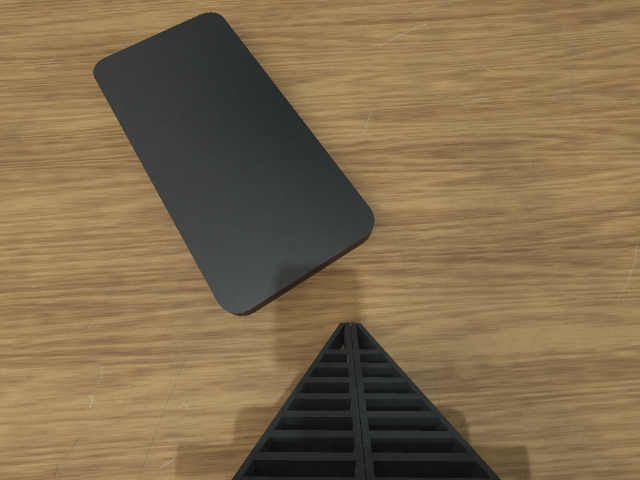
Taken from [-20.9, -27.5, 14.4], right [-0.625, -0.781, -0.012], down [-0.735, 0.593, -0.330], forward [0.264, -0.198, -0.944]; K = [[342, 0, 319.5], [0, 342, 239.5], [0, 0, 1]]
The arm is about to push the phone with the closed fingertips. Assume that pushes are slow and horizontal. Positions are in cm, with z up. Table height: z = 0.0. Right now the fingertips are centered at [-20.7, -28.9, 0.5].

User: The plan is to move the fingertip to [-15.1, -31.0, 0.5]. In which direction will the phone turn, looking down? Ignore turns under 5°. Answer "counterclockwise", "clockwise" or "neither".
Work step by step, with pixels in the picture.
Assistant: The push goes from [349, 332] to [305, 200].
In the picture, it goes mostly up.
The center of mass is at [224, 143].
The push's line passes right of the center of mass.
Pushing up, right of the center of mass, turns it counterclockwise.
Answer: counterclockwise
